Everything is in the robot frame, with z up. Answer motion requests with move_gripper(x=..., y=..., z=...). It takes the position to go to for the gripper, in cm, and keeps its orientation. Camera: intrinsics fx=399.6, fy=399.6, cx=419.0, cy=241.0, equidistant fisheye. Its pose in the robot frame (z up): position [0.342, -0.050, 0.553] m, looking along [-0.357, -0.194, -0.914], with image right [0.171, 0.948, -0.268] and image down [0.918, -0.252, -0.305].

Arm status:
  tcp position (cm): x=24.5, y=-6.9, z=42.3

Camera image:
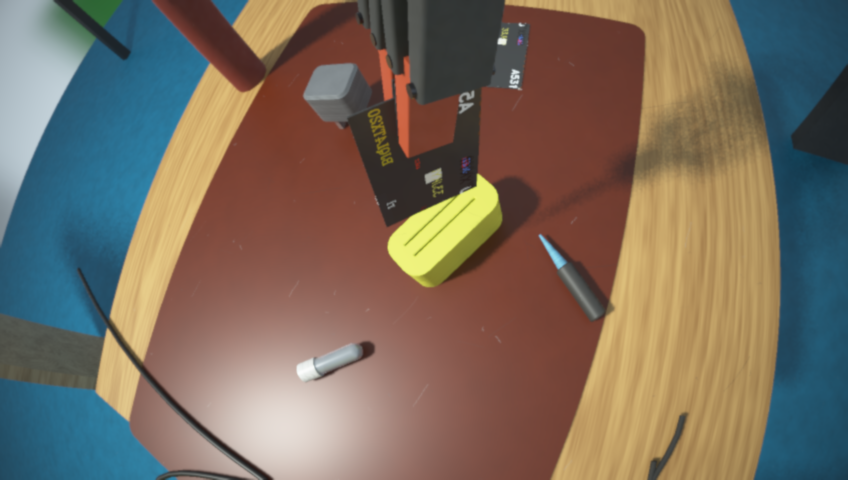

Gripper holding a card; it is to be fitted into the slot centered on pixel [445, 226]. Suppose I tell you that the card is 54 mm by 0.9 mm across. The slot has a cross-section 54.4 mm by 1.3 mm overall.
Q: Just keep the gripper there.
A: move_gripper(x=24.5, y=-6.9, z=42.3)
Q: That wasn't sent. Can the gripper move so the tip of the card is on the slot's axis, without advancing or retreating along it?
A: move_gripper(x=23.9, y=-7.1, z=42.3)
